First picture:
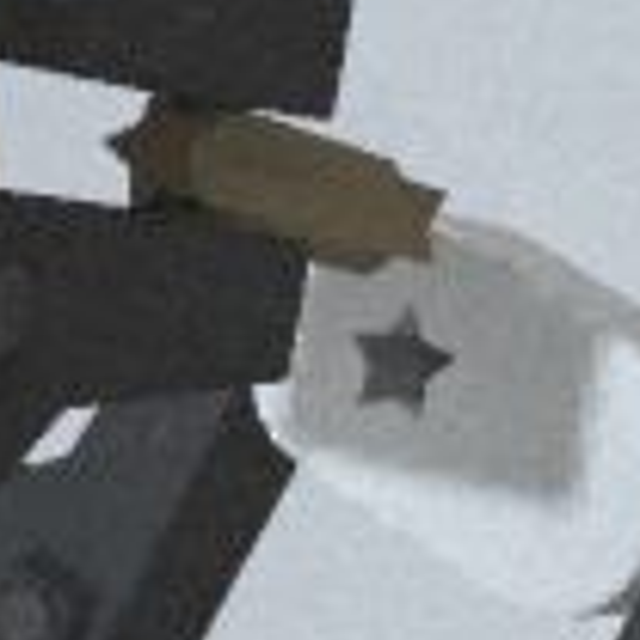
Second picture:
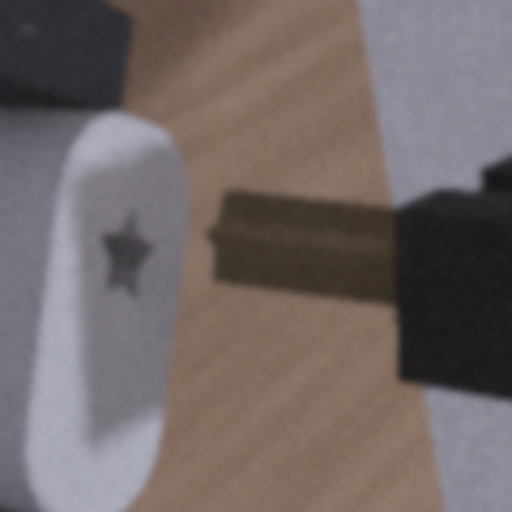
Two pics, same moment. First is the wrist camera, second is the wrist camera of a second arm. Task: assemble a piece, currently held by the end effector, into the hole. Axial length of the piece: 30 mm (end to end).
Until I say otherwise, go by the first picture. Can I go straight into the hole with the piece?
No. Swing the piece's tail end 2° down in the image, pivoting on its tip. Roll it 19° clockwise, as seen from its tail end. Shift the piece 10 mm down in the image. Then slide it straight in.
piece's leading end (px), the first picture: [398, 222]
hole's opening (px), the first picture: [399, 364]
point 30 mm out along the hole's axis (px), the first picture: [150, 338]
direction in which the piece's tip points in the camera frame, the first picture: [0.37, 0.10, 0.92]
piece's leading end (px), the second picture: [223, 236]
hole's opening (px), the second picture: [126, 257]
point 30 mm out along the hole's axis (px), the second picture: [451, 296]
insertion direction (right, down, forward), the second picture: [-0.88, -0.15, 0.45]
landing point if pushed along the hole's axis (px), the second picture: [186, 232]
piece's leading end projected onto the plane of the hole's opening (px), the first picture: [425, 227]
